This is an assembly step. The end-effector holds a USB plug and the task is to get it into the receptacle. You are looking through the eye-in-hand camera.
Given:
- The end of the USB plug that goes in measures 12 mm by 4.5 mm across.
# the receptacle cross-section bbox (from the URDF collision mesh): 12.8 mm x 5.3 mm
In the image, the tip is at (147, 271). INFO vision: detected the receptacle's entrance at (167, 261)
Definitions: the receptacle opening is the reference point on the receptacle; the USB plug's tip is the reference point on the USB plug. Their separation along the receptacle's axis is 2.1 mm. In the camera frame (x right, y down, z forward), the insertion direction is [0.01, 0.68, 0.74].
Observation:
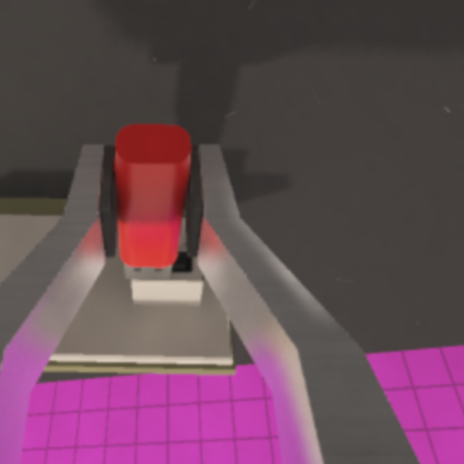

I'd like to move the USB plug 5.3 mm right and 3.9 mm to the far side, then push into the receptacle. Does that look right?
Not yet. Tilt the USB plug's rear end 3 deg to the far side, pivoting on its tip. Then make that move, and guide it straight in.
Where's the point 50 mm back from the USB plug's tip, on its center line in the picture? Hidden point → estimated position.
(152, 154)
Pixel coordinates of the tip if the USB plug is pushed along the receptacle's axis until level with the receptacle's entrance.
(147, 274)
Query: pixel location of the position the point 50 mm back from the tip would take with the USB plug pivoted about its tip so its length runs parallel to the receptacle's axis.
(144, 142)
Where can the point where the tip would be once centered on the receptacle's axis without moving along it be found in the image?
(167, 257)
